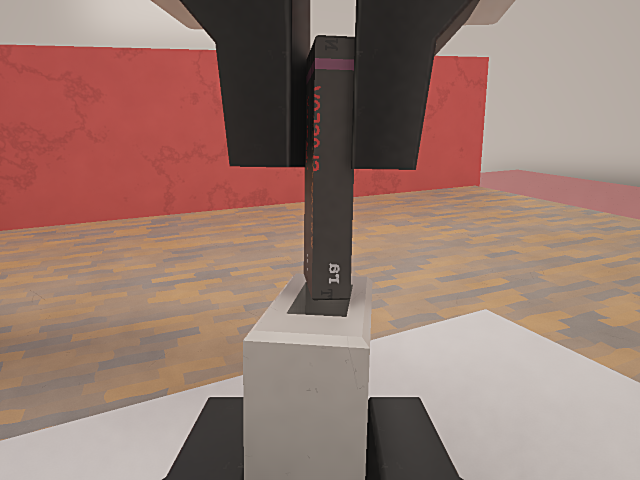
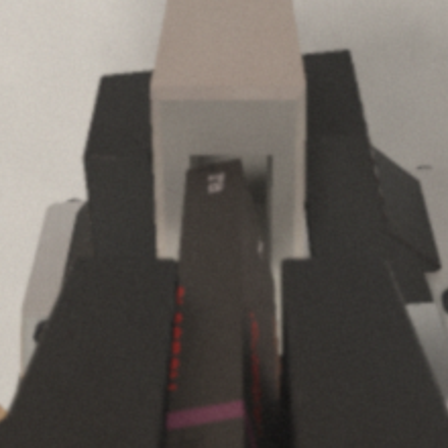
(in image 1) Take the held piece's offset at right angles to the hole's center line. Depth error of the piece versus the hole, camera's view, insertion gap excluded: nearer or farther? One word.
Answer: farther
